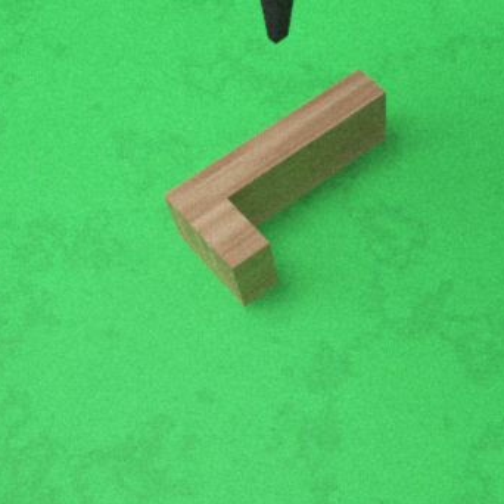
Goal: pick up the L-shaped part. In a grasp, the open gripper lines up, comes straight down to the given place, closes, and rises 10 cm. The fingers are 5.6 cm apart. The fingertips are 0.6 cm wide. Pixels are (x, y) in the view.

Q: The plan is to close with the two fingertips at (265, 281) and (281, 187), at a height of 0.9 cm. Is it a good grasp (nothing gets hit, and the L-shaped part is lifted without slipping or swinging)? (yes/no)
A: no
